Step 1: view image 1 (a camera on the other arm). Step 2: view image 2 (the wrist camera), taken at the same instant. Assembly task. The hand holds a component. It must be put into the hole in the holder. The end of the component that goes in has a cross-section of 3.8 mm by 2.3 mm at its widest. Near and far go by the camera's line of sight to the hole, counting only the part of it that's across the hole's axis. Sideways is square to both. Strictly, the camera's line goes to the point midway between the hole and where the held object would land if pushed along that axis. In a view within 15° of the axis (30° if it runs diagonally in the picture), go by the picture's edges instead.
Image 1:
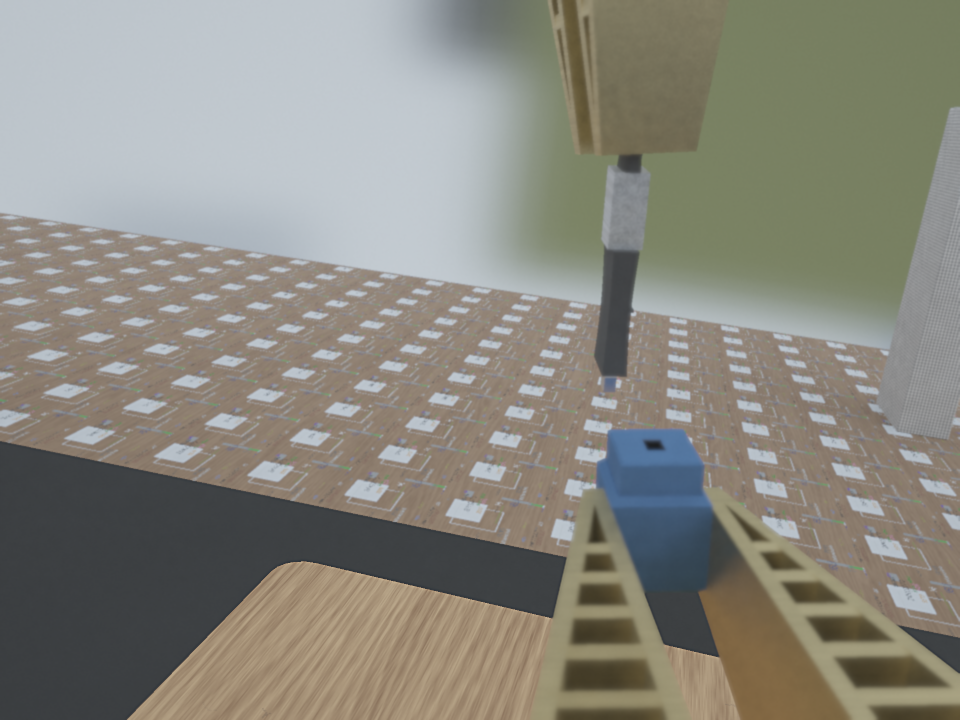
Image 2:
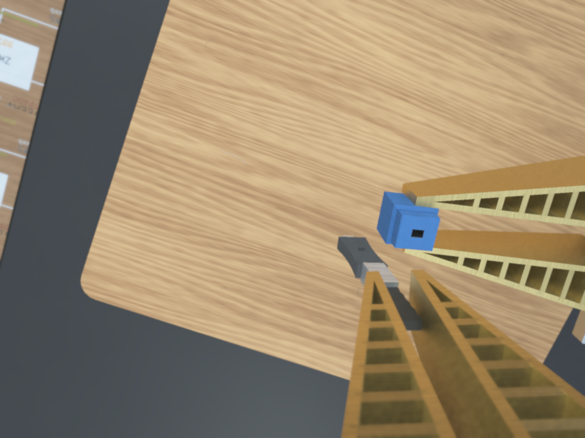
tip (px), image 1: (607, 388)
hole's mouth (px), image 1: (653, 444)
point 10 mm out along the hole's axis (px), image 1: (657, 389)
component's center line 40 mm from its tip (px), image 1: (627, 187)
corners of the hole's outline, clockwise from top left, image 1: (643, 440), (659, 439), (664, 449), (647, 450)
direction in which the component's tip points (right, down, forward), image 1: [-0.03, 0.92, 0.38]
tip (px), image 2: (347, 238)
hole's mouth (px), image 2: (417, 233)
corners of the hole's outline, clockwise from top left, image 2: (412, 229), (423, 230), (422, 237), (411, 236)
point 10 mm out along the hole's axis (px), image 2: (426, 244)
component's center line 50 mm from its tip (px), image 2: (393, 302)
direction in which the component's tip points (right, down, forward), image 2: [-0.17, -0.34, 0.93]
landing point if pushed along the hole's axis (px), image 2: (347, 237)
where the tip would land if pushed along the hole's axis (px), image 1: (607, 392)
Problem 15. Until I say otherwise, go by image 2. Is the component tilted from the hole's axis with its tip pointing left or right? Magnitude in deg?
left, 5°
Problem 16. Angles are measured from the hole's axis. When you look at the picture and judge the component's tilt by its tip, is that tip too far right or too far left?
The tip is too far left.
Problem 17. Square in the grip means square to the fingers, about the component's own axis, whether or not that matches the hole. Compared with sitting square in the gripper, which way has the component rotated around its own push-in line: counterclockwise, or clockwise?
It has rotated clockwise, by 7 degrees.
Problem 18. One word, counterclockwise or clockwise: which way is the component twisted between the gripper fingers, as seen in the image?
clockwise
